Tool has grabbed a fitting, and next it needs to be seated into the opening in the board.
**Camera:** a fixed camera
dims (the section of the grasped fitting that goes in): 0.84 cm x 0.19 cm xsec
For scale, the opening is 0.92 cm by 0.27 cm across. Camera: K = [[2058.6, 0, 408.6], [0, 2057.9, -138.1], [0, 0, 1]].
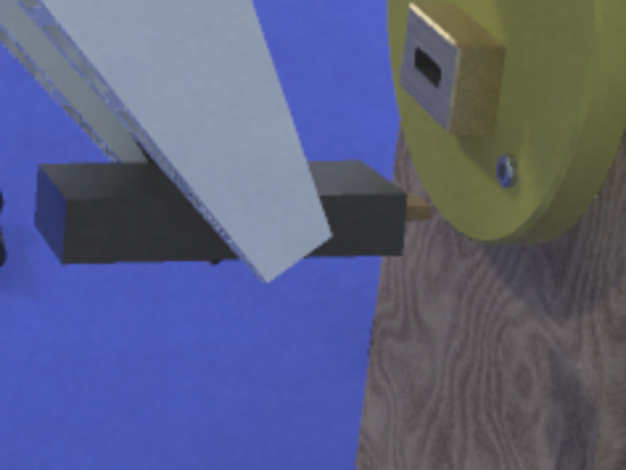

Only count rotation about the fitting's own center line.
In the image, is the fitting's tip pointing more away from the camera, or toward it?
away
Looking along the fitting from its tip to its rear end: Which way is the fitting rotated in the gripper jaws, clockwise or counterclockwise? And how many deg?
counterclockwise, 11°
